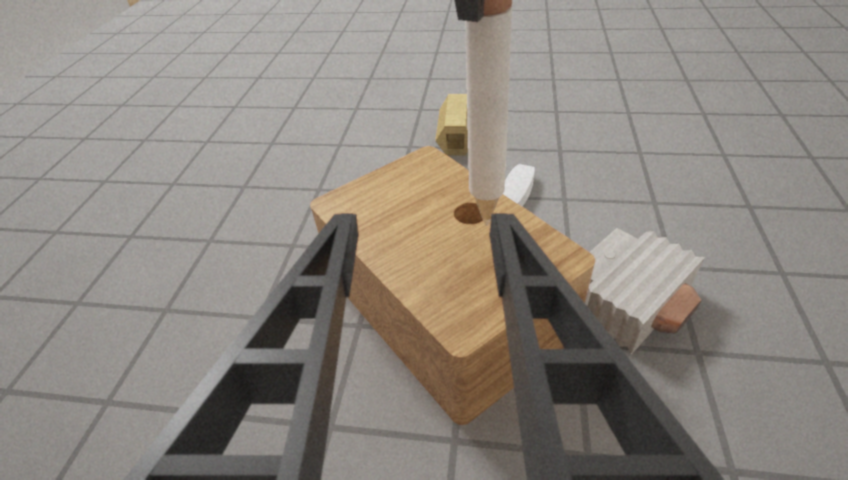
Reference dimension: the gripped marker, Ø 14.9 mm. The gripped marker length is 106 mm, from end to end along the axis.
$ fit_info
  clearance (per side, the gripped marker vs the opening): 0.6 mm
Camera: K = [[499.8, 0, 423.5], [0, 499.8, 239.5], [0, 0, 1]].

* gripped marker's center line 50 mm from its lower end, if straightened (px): x=489, y=128
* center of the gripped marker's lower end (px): x=486, y=225
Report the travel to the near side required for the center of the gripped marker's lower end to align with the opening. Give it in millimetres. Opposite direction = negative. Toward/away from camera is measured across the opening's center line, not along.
-14.1
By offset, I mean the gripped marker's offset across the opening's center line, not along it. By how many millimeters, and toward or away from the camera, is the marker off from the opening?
14.1 mm toward the camera.
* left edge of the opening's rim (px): x=453, y=213
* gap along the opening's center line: 5.4 mm
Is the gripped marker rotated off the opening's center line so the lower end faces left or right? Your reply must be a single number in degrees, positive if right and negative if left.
+1
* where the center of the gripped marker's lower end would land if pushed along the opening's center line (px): x=486, y=233
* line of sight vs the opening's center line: 49°
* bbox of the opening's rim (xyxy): [453, 202, 487, 224]
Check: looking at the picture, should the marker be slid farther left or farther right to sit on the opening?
Farther left
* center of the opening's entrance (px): x=470, y=213
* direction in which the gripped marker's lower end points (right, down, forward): [0.08, 0.70, 0.70]
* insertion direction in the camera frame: [0.06, 0.72, 0.69]
